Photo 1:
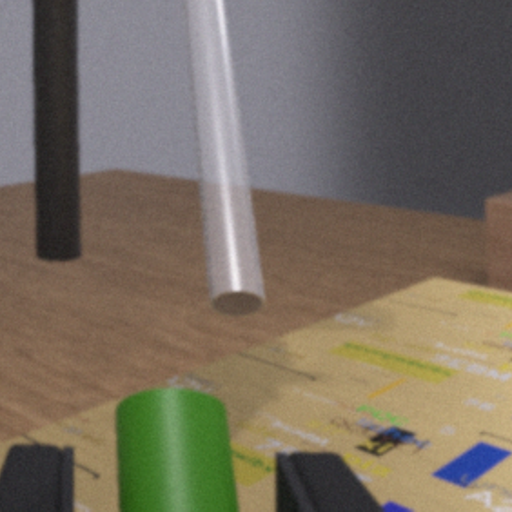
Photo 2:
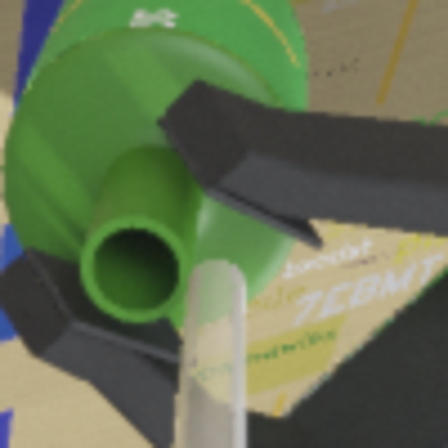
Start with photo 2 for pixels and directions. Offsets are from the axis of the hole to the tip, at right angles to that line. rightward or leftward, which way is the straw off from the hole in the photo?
rightward
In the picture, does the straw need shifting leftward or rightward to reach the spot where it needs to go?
It needs shifting leftward.
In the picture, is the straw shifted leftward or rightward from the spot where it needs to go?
It's shifted rightward.
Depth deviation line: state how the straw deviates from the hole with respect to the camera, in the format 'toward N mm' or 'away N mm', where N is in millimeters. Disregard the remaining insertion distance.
toward 4 mm
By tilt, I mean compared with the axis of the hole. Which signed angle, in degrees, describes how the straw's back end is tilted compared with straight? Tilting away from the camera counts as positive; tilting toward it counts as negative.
-1.7°
